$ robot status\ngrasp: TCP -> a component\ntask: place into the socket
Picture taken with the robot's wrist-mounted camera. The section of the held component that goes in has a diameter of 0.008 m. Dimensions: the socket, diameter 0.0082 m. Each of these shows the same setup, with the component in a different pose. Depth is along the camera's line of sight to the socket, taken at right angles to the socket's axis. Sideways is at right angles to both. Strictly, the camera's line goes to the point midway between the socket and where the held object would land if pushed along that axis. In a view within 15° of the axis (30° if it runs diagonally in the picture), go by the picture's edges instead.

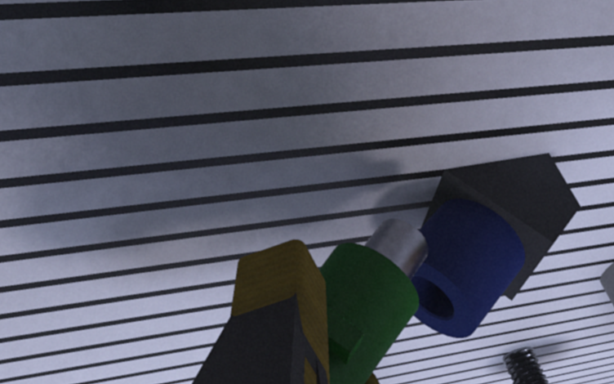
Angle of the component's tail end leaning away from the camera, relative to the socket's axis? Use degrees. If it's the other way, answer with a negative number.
-2
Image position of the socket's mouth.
(429, 298)
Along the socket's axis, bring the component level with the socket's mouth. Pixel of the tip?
(406, 236)
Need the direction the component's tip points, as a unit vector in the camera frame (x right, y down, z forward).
[0.58, -0.59, 0.56]

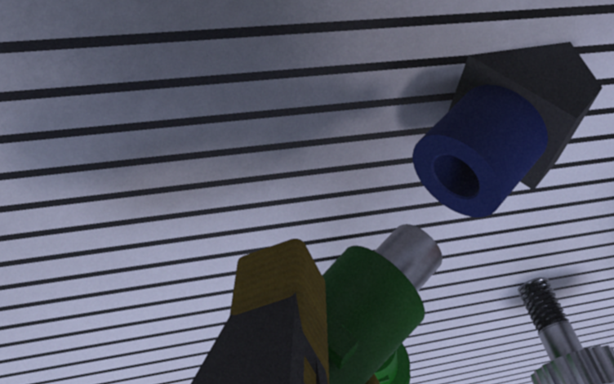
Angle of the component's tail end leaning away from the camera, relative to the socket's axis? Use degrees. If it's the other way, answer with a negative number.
+1
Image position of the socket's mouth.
(454, 177)
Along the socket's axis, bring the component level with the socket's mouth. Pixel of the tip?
(476, 181)
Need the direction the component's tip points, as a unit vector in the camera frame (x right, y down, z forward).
[0.68, -0.56, 0.48]

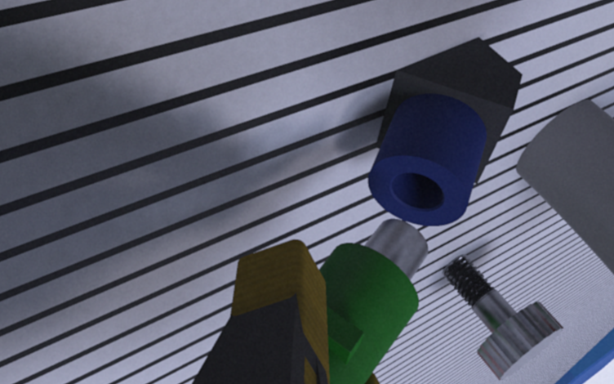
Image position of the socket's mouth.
(416, 192)
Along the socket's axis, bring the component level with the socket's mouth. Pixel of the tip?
(422, 186)
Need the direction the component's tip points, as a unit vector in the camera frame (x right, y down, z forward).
[0.58, -0.59, 0.56]

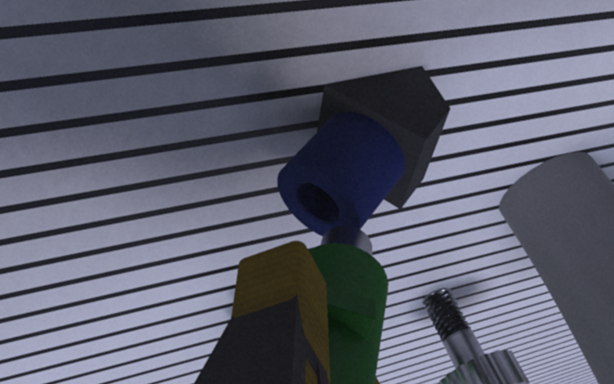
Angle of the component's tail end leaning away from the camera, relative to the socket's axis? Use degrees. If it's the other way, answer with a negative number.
-25
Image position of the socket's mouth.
(316, 203)
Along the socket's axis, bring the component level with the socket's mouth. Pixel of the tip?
(359, 228)
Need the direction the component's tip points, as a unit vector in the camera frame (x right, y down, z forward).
[0.18, -0.48, 0.86]

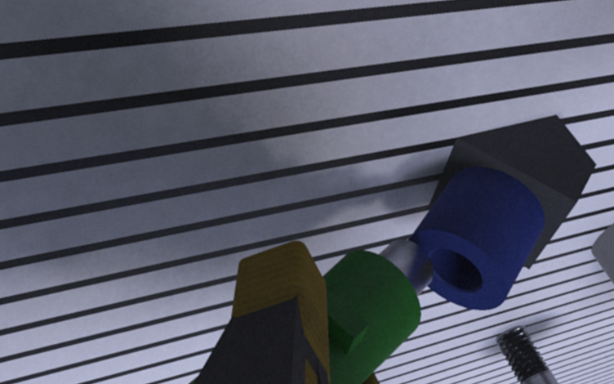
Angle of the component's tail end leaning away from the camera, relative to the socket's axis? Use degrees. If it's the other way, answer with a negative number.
-10
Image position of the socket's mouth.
(454, 271)
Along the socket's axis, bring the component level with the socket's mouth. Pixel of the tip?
(420, 248)
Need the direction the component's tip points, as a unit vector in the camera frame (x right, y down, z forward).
[0.65, -0.39, 0.66]

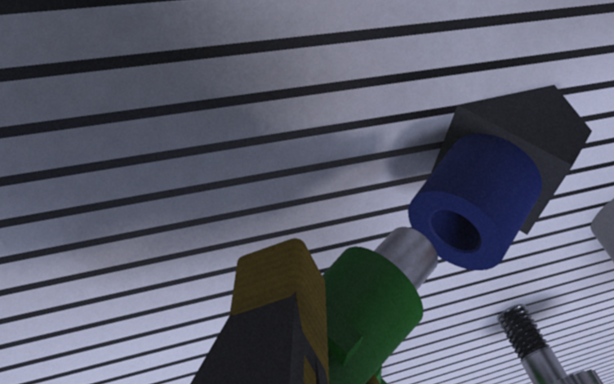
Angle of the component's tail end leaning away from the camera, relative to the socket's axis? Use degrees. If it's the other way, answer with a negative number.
0
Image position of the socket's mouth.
(454, 231)
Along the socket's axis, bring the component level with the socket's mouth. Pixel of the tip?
(442, 209)
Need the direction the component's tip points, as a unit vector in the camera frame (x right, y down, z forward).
[0.65, -0.53, 0.54]

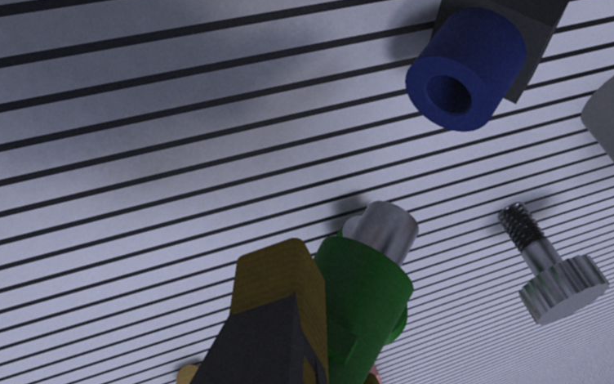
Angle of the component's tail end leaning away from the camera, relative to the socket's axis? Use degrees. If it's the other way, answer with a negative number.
+5
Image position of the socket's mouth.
(447, 95)
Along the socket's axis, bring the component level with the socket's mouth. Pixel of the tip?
(475, 95)
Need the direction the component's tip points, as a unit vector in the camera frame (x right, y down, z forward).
[0.50, -0.73, 0.47]

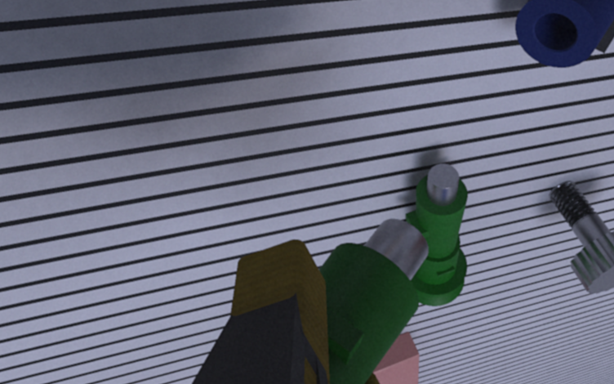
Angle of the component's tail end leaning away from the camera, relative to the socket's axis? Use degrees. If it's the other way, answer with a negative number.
0
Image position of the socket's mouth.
(554, 32)
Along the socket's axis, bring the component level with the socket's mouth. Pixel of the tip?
(554, 32)
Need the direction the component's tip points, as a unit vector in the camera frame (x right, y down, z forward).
[0.58, -0.59, 0.56]
